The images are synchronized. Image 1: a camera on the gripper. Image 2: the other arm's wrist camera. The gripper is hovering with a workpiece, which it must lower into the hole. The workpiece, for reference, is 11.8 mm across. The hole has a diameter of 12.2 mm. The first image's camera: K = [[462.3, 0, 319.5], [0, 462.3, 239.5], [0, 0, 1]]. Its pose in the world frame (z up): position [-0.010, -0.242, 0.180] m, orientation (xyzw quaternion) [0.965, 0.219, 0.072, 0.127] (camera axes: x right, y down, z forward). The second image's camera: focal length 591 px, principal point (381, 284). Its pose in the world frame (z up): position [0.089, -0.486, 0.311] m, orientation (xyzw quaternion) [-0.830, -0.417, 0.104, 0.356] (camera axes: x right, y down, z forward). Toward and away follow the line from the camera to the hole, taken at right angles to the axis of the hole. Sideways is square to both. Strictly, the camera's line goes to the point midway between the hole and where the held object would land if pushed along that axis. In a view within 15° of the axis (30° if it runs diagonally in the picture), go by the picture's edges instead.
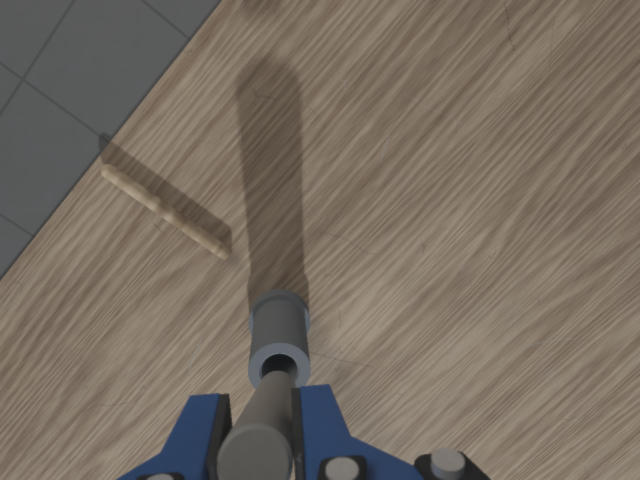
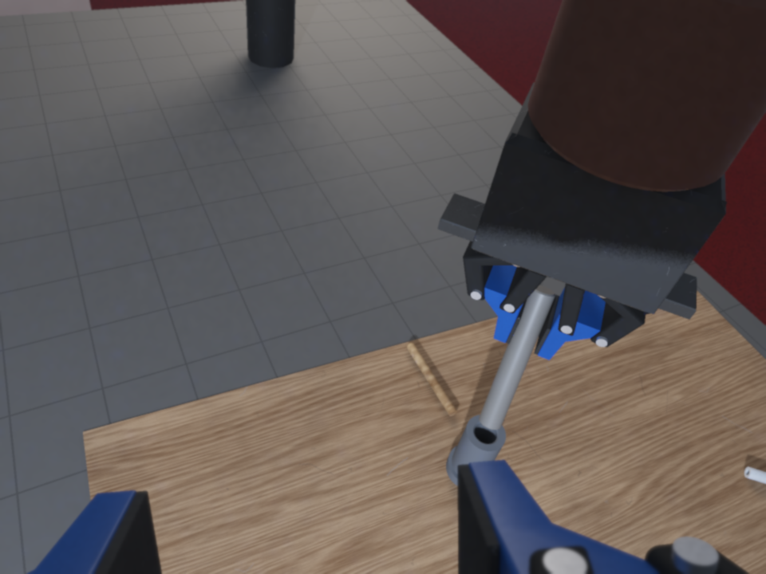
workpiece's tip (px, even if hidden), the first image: (277, 389)
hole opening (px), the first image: (279, 371)
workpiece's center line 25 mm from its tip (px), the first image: (273, 404)
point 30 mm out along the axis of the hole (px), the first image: (279, 431)
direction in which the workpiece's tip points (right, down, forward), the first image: [-0.04, 0.17, 0.98]
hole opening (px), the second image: (486, 432)
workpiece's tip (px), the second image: (489, 423)
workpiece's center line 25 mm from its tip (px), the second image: (506, 382)
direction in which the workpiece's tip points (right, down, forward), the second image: [-0.26, 0.90, 0.36]
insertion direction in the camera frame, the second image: [-0.13, 0.68, 0.73]
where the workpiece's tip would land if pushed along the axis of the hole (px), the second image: (484, 432)
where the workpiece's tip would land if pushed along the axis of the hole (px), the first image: (277, 372)
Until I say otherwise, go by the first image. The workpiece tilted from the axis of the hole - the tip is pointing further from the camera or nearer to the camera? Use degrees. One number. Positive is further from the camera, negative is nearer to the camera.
26
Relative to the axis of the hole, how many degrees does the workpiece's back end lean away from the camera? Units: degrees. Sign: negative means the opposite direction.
-26
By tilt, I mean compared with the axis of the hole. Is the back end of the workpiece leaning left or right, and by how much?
Left, 2°
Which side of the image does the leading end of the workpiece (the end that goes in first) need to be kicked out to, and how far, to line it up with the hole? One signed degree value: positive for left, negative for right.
2°
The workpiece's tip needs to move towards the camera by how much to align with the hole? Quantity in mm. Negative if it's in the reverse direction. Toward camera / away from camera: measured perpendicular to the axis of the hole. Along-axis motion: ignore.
0.6
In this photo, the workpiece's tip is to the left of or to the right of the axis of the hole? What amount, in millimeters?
0.6 mm left
